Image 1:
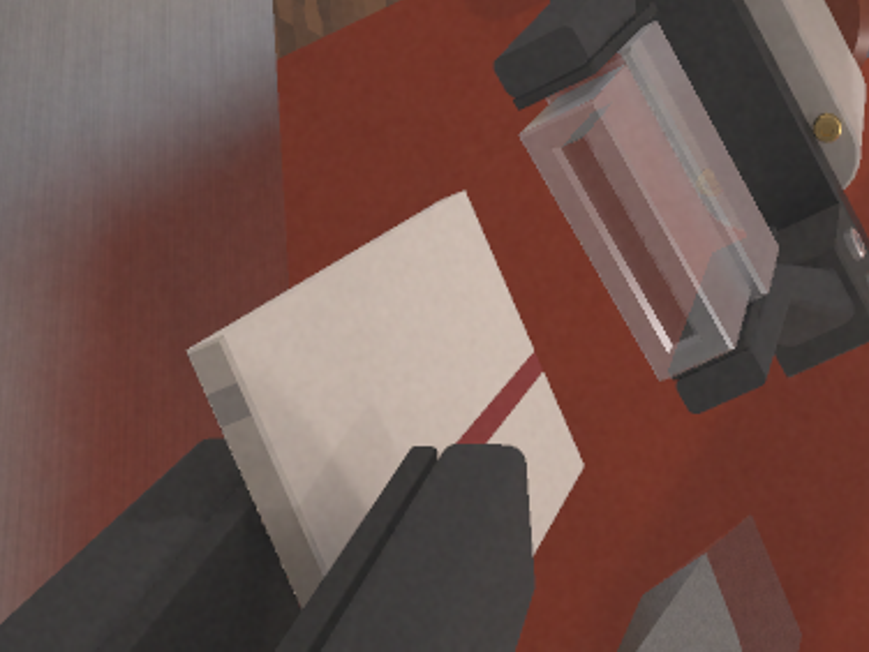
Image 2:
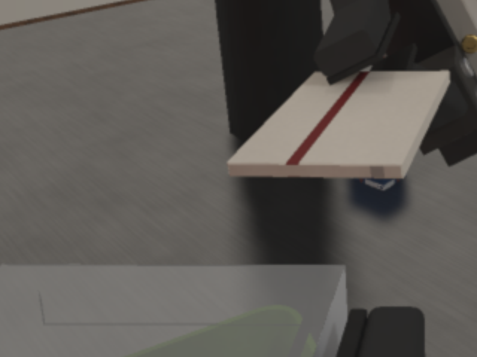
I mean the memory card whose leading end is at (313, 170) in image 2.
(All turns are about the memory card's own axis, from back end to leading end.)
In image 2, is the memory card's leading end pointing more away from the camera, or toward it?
Toward
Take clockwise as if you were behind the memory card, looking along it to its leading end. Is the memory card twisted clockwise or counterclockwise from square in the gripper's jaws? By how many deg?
Counterclockwise, 23 deg
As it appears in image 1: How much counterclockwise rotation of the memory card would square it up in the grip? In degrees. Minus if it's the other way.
-23
